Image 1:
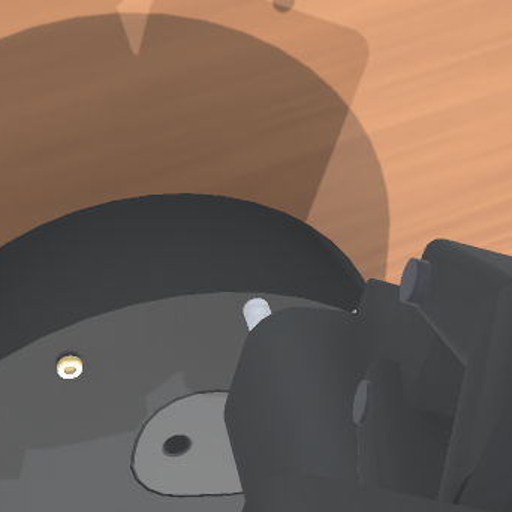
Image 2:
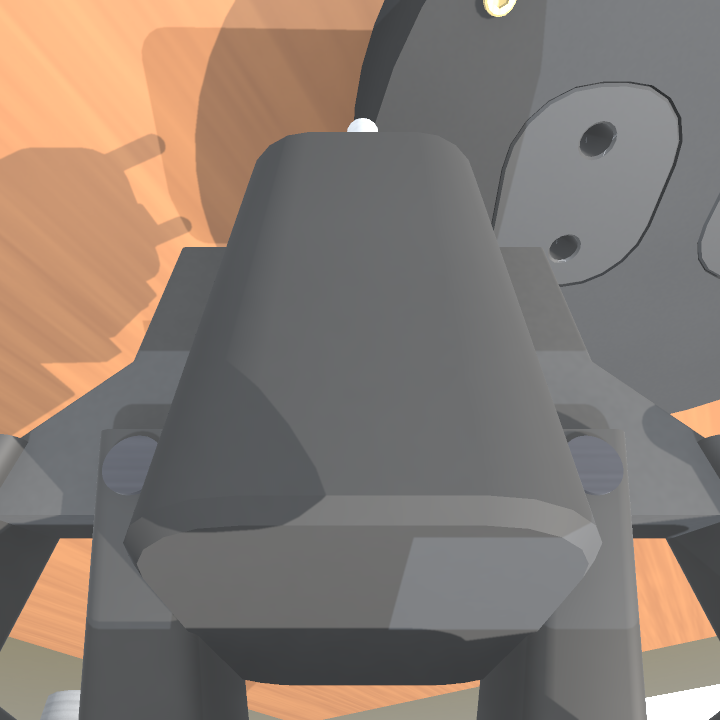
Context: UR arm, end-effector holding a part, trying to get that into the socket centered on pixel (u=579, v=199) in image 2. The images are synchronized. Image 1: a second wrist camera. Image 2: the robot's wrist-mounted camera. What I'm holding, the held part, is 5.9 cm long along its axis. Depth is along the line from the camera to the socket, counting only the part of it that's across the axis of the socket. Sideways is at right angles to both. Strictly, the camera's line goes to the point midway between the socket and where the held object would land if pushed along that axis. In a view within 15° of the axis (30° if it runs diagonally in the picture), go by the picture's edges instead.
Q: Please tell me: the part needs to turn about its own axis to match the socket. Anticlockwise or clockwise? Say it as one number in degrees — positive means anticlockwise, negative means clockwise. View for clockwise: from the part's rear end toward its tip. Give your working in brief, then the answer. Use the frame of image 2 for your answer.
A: Across its tip, its midline runs from [348, 196] to [376, 196]
Matched to the socket, that would run from [348, 196] to [376, 196]
So it's rolled about 0°
Answer: 0

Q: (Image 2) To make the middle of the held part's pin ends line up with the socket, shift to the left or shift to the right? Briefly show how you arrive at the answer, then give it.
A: Tip at [362, 196], socket at [579, 199]
Gap along the axis ≈ 5.3 mm
Pushed straight in, it lands at [360, 182]
Its miss has a component of 185.6 px to the left
Scale that way ≈ 6.46 px/mm
Offset = 185.6 / 6.46 = 28.7 mm
Answer: Right

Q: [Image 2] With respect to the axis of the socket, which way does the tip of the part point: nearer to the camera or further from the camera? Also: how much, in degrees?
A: Nearer, 1°

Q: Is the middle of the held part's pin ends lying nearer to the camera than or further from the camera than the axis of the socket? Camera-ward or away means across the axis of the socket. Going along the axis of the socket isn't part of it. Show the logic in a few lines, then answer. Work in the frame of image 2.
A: Image 2: tip at [362, 196], socket at [579, 199]
Image 1: tip at [307, 313], socket at [223, 445]
Let g be the gap along the axis, d the offset away from image 2's camera, and s the offset to the right in image 2
s ≈ -28.7 mm
In image 2 it looks -21.4 mm out along the axis: 0.58 g + 0.78 d + 0.21 s = -21.4
In image 1 it looks 19.8 mm across the axis (right is positive): -0.99 d + 0.12 s = 19.8
Solving: g = 5.1 mm, d = -23.5 mm
Answer: Nearer

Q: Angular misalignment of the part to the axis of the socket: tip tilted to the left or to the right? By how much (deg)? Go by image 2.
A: Right, 5°
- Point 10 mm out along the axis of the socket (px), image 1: [235, 486]
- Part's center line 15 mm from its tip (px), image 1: [333, 367]
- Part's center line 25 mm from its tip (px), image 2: [362, 302]
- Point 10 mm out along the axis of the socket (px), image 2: [604, 227]
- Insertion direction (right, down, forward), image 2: [-0.06, -0.66, 0.75]
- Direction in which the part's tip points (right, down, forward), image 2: [0.00, -0.71, 0.71]
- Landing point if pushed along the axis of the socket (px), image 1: [297, 294]
